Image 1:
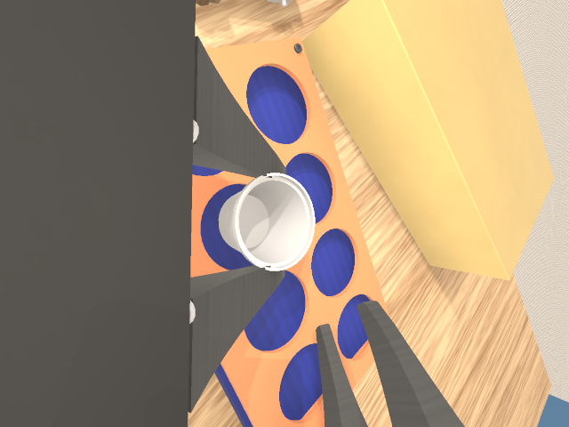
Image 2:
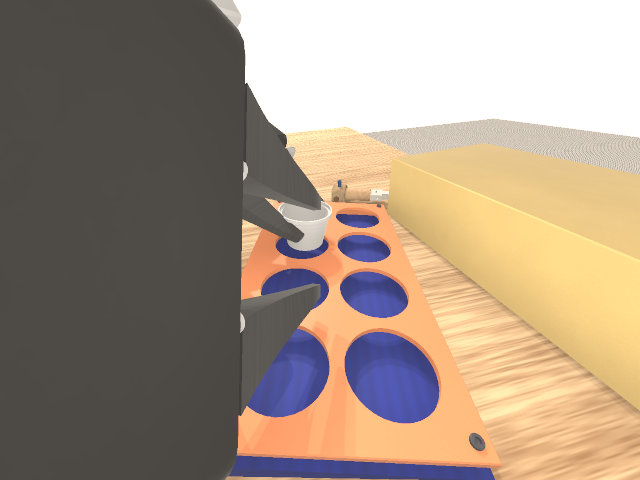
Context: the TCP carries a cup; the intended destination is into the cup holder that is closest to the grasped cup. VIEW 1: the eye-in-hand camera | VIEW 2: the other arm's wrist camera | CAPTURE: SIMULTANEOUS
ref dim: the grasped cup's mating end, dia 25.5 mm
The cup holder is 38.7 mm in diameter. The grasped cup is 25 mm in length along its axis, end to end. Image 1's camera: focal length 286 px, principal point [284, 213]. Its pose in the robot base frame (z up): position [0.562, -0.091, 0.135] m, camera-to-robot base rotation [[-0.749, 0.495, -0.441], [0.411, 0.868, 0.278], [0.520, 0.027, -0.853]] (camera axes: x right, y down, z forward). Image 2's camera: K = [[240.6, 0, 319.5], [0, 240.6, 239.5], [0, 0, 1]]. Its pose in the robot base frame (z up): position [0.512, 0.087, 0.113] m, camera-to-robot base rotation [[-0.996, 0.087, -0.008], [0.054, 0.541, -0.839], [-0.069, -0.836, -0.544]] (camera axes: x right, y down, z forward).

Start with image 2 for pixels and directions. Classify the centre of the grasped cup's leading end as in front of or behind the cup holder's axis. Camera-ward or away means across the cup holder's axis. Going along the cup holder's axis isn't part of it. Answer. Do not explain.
behind

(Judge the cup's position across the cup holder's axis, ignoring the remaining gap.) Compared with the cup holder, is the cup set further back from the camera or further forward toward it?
Further back

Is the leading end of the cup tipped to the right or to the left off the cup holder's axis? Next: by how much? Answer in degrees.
0.0 deg
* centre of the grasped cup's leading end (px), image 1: [245, 221]
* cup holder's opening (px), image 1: [243, 227]
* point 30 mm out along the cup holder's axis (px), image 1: [284, 229]
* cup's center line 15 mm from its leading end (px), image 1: [264, 221]
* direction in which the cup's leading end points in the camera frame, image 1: [-0.60, 0.02, 0.80]
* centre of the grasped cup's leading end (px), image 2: [305, 240]
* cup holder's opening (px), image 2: [302, 242]
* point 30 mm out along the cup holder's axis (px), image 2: [302, 204]
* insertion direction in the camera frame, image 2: [-0.04, 0.84, 0.55]
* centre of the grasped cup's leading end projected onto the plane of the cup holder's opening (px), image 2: [305, 241]
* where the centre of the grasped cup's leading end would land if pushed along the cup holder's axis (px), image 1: [244, 221]

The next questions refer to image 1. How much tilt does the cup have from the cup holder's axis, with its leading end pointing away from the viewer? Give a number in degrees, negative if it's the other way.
+0.1
